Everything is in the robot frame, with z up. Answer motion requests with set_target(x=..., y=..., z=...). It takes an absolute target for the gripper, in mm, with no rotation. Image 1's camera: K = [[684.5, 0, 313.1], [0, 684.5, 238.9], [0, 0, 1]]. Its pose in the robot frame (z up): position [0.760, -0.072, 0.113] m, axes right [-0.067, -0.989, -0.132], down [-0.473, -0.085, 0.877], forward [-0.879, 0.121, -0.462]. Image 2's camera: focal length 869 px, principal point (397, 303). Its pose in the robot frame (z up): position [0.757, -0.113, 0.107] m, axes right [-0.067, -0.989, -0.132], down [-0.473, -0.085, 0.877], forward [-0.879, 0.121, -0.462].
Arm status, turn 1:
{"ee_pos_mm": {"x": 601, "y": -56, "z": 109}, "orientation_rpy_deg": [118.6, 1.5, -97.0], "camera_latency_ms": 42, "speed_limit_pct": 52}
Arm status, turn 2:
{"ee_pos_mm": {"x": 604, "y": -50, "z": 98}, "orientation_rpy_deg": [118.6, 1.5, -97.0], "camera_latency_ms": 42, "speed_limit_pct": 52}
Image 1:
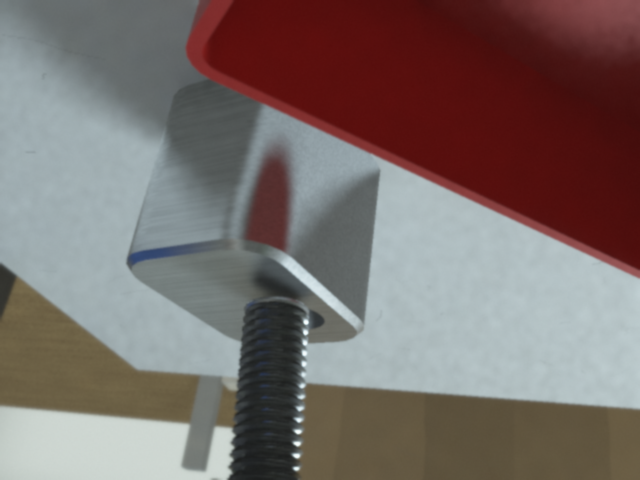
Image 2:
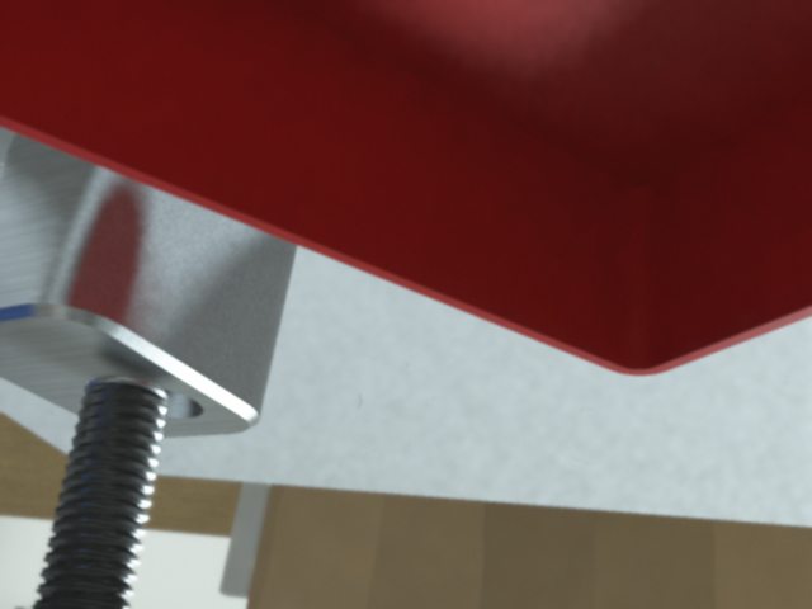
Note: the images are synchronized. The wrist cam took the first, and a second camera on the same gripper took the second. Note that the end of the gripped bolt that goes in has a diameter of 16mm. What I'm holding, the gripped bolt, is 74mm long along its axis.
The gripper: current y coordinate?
-50
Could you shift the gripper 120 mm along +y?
set_target(x=604, y=70, z=98)
